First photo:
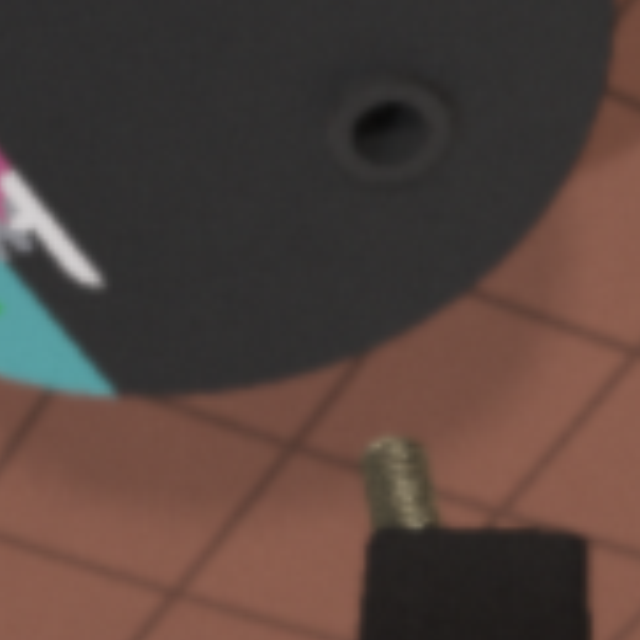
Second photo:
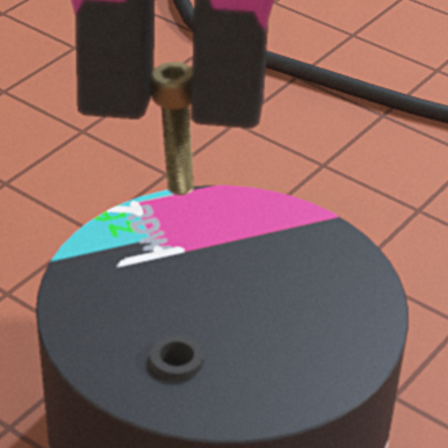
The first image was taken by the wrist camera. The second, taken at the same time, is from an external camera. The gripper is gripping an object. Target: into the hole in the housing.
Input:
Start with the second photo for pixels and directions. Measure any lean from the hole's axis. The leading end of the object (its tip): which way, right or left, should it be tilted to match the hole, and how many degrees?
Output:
Left, 3°

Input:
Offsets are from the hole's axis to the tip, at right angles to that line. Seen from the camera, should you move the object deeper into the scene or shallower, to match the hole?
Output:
Shallower
